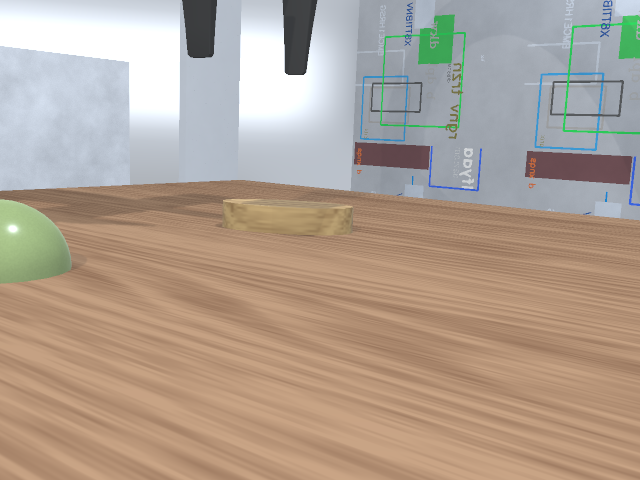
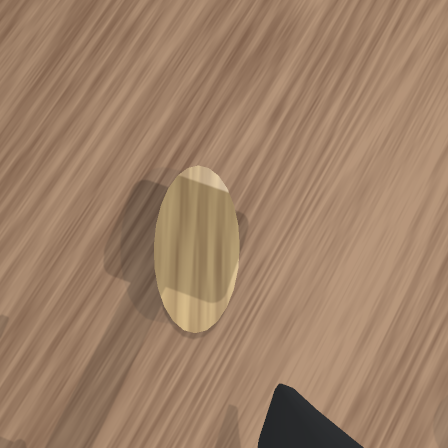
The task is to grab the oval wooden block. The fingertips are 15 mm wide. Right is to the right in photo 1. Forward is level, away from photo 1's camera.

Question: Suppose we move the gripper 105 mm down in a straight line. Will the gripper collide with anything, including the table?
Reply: Yes.
